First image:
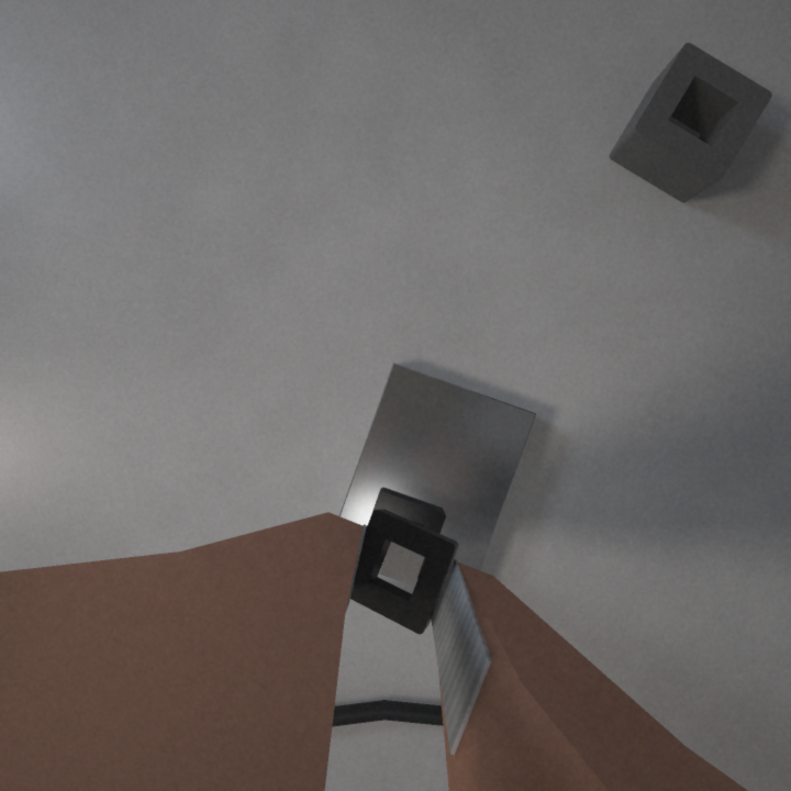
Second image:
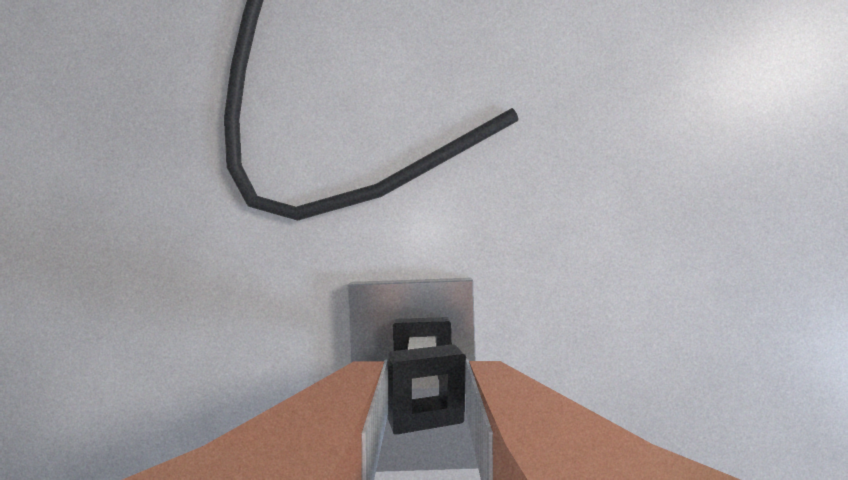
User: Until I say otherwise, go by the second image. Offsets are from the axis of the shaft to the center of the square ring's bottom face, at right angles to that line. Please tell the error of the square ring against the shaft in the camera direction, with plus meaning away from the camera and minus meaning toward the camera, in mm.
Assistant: +0.8 mm

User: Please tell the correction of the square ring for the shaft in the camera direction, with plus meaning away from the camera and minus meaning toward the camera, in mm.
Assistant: -0.8 mm

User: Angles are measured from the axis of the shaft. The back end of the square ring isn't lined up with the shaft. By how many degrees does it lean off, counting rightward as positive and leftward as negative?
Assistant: +17°

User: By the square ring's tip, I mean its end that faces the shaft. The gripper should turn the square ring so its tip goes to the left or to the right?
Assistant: So the tip goes to the right.

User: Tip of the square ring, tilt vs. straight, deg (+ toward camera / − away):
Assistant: 7°

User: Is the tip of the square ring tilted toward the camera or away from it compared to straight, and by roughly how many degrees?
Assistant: Toward the camera, 7°

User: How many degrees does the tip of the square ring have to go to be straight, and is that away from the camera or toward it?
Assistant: 7°, away from the camera

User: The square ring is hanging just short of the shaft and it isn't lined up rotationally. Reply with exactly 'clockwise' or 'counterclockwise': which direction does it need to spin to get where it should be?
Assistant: counterclockwise
